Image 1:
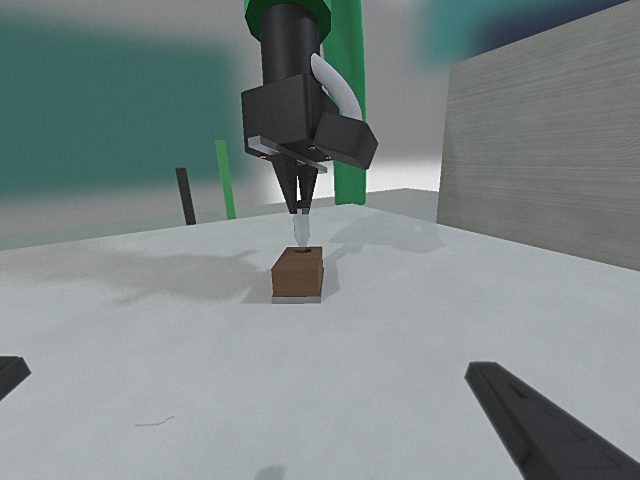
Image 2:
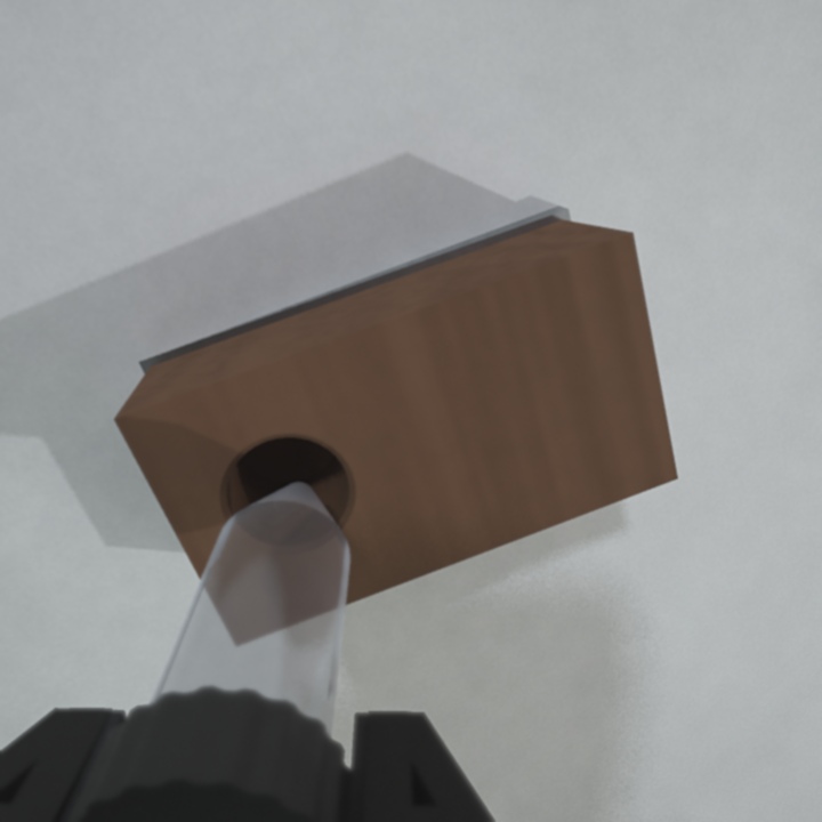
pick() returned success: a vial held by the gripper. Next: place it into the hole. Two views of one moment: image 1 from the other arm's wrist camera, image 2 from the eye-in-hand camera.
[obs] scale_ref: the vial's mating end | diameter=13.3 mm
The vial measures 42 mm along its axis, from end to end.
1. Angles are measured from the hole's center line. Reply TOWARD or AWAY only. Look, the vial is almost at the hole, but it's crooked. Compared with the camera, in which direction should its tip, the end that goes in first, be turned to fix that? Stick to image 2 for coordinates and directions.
AWAY

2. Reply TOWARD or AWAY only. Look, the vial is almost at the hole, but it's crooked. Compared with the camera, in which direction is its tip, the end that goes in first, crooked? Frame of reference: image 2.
TOWARD

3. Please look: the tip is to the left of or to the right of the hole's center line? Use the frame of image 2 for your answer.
right

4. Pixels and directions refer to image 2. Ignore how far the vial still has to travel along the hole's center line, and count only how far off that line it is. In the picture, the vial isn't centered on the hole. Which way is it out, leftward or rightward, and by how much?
Rightward, 1.2 mm

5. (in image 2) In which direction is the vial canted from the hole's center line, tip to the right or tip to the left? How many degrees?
right, 9°

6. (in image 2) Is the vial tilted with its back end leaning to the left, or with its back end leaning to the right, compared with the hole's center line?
left
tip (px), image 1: [303, 250]
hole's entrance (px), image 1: [303, 250]
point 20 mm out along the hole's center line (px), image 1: [302, 227]
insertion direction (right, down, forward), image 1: [0.04, 0.97, 0.22]
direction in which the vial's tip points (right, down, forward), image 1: [0.05, 1.00, 0.06]
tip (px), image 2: [299, 494]
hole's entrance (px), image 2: [289, 496]
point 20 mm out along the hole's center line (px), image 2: [289, 598]
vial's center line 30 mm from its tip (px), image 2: [246, 704]
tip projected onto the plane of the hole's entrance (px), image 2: [299, 493]
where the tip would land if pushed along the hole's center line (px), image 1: [303, 251]
